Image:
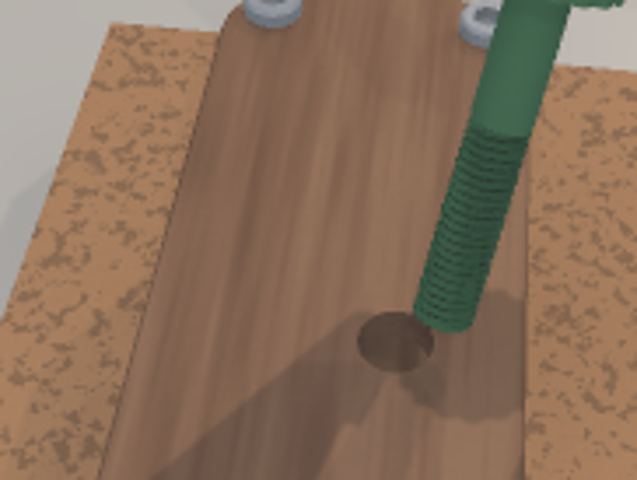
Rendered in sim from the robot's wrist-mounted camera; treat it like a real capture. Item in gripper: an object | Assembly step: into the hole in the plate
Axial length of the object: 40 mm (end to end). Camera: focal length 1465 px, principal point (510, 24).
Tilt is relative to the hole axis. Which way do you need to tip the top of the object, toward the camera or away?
toward
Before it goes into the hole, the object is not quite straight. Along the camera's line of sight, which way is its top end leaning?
Away from the camera
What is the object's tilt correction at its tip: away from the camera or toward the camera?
The tip needs 20° away from the camera.
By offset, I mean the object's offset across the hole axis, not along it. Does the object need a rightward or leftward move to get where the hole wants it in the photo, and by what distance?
Leftward, 4.1 mm
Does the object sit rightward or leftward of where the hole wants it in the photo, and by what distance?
Rightward, 4.1 mm
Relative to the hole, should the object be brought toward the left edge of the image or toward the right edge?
It should be brought toward the left edge.
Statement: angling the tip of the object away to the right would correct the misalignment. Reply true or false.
true
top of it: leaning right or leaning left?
right
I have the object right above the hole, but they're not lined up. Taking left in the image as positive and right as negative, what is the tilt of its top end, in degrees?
-10°
